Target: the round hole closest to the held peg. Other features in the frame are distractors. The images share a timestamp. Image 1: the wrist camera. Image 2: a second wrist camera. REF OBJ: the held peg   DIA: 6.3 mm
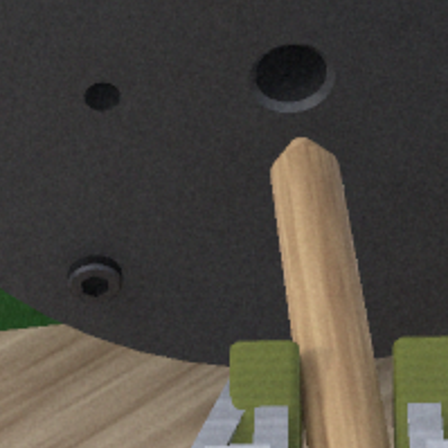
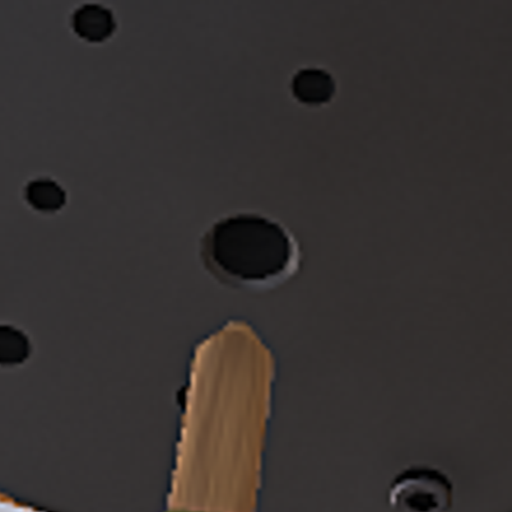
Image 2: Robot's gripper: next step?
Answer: It's lined up and straight, so slide it straight in.
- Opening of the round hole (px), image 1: (291, 78)
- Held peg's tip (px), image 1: (301, 146)
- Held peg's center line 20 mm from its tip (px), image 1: (325, 301)
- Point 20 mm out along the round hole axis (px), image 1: (314, 218)
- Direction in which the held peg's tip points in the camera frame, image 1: [-0.13, -0.64, 0.76]
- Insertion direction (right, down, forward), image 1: [-0.14, -0.64, 0.76]
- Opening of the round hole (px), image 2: (250, 253)
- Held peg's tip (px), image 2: (238, 332)
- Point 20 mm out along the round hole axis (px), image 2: (225, 414)
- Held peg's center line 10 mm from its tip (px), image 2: (225, 417)
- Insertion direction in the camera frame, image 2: [0.10, -0.65, 0.75]
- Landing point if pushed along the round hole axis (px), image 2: (250, 255)
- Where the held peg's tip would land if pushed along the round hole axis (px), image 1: (290, 79)

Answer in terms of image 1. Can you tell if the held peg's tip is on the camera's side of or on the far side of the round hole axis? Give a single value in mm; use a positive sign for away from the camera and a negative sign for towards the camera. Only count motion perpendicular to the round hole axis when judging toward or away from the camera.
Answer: 0
